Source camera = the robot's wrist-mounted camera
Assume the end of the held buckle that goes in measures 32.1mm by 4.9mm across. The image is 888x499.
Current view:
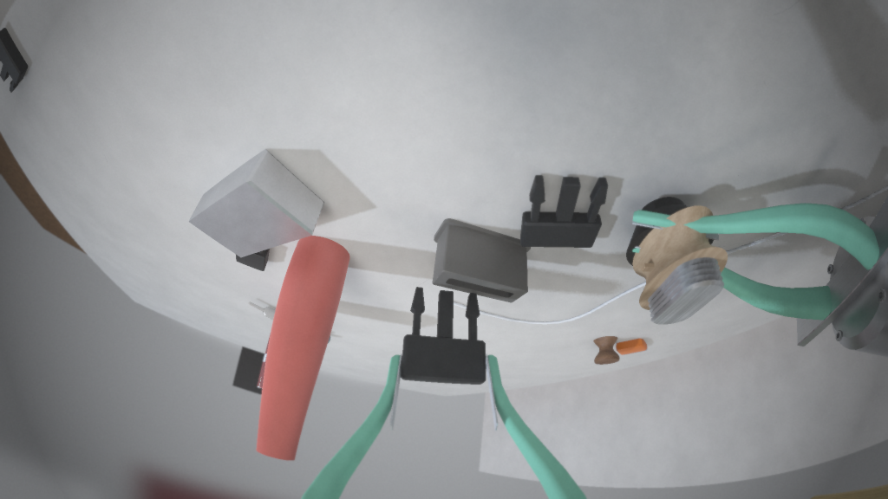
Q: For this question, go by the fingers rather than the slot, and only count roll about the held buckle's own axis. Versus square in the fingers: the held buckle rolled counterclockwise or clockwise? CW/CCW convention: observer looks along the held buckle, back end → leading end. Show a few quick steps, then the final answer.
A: Across its leading end, its midline runs from [415, 289] to [475, 295]
Square in the fingers, that would run from [415, 291] to [476, 293]
So it's rolled about 11° clockwise
Final answer: Clockwise

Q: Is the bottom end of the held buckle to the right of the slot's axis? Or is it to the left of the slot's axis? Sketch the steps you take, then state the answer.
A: Leading end at [446, 292], slot at [480, 288]
Gap along the axis ≈ 2.0 mm
Pushed straight in, it lands at [446, 288]
Its miss has a component of 34.1 px left
Scale that way ≈ 2.12 px/mm
Offset = 34.1 / 2.12 = 16.1 mm
Final answer: Left

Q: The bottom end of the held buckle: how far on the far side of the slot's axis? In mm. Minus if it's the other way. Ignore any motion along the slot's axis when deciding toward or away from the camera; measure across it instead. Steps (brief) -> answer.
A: Leading end at [446, 292], slot at [480, 288]
Gap along the axis ≈ 2.0 mm
Pushed straight in, it lands at [446, 288]
Its miss has a component of 2.5 px to the far side
Scale that way ≈ 0.89 px/mm
Offset = 2.5 / 0.89 = 2.8 mm
Final answer: +2.8

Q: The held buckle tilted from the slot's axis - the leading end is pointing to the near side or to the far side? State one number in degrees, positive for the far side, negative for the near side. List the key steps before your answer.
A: If it were straight, the held buckle would be seen about 66° from end-on
It's seen about 63° from end-on
Its back end leans 66 - 63 = 3° to the near side, so its leading end points to the far side
Final answer: +3

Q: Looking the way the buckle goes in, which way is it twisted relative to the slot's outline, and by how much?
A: Counterclockwise, 9°

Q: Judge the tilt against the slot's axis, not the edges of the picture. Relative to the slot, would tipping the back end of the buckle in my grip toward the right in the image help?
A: No

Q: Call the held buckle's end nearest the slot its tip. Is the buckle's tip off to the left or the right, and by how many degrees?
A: The left, 4°

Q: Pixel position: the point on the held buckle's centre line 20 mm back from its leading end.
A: [444, 332]

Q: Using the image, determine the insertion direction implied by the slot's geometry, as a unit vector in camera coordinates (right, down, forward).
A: [0.10, -0.85, 0.52]

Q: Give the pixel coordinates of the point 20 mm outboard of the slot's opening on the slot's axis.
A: [478, 329]
